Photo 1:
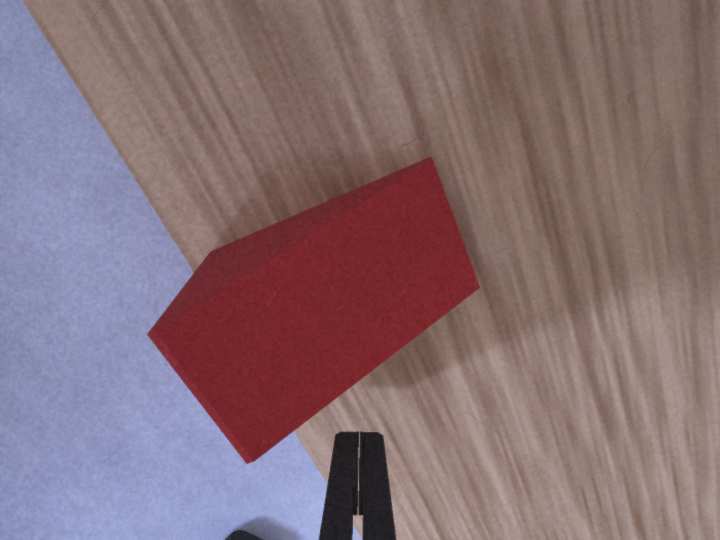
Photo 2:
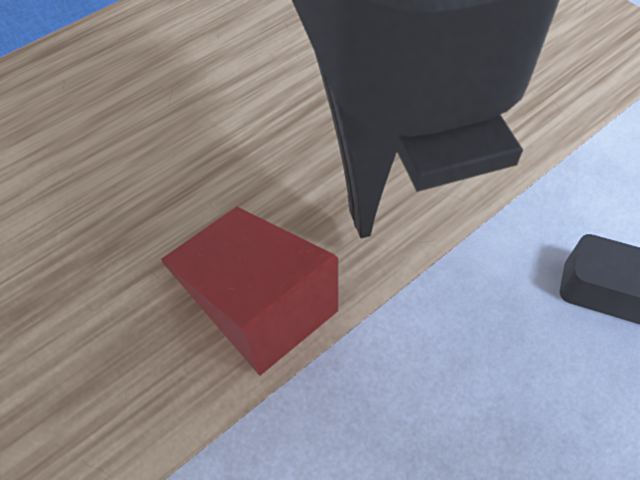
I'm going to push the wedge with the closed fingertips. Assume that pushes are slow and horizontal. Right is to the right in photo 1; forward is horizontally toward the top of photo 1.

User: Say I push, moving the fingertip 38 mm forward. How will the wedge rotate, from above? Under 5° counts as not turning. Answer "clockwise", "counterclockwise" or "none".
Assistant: counterclockwise

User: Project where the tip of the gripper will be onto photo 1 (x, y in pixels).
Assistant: (360, 331)

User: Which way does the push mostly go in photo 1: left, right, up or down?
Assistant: up
